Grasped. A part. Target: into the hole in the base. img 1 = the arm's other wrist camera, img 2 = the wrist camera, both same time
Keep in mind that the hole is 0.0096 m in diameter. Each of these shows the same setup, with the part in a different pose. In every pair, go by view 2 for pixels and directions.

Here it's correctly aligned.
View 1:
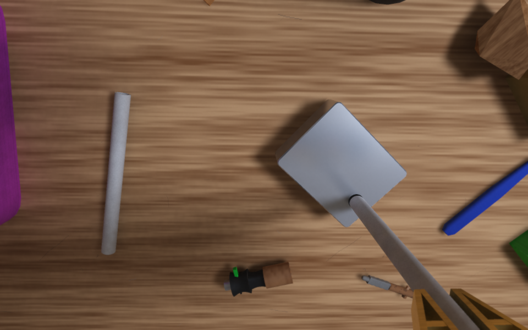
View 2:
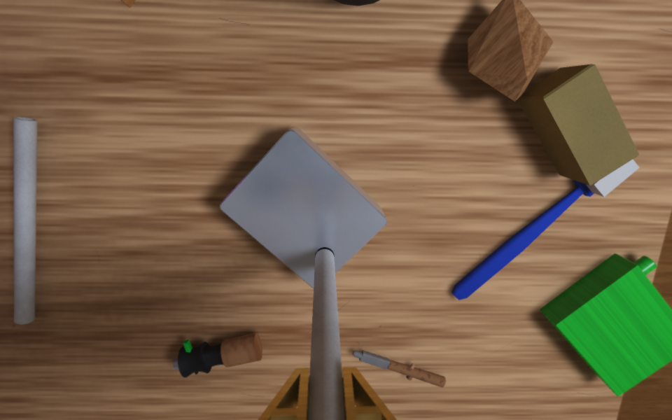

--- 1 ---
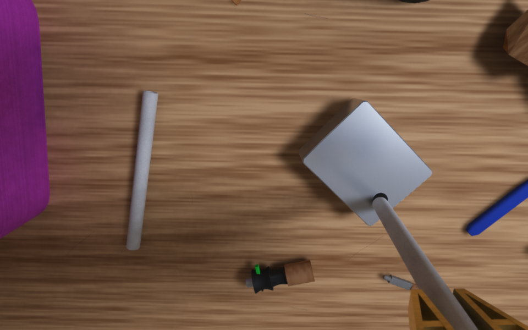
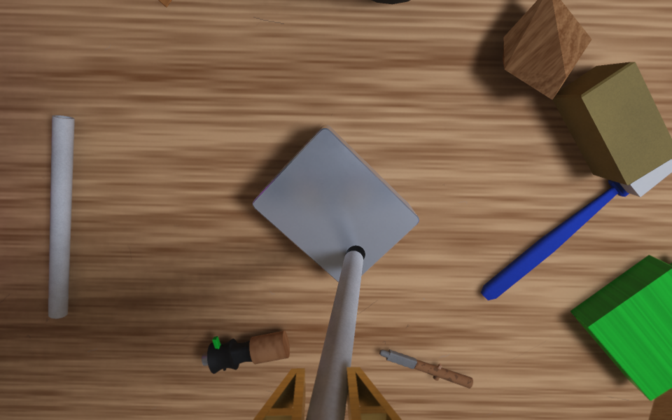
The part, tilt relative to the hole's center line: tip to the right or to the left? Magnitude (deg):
6.6° right
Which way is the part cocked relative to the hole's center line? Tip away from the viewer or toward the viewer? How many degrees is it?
1.3° away
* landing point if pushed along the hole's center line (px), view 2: (353, 257)
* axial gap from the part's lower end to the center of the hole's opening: 3 mm

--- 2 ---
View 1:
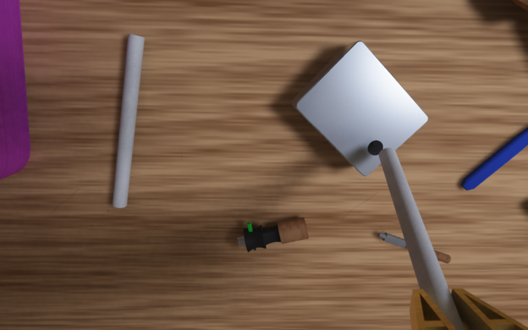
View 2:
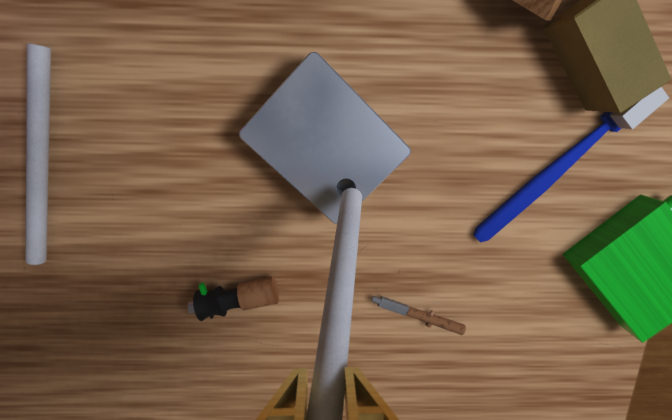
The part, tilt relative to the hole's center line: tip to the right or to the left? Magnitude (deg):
7.6° right
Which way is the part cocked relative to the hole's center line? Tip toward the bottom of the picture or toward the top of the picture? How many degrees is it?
22.0° up
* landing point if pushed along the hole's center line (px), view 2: (349, 189)
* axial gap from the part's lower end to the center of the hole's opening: 13 mm

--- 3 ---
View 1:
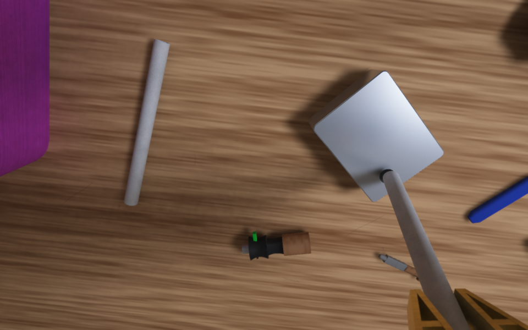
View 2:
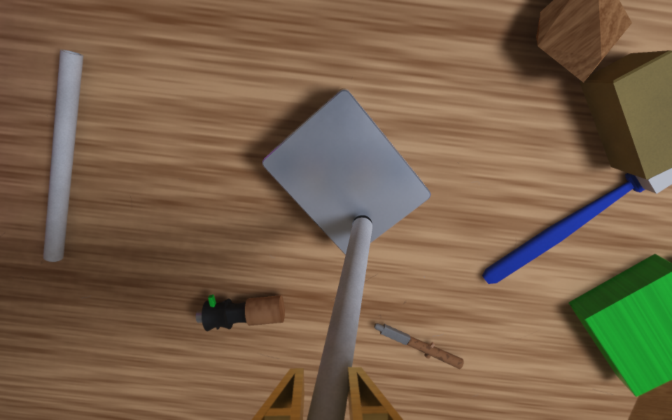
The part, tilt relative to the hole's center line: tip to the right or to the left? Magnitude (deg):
9.2° right
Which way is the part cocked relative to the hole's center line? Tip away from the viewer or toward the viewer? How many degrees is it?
7.4° toward
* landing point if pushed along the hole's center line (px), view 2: (361, 221)
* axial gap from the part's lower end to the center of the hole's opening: 6 mm
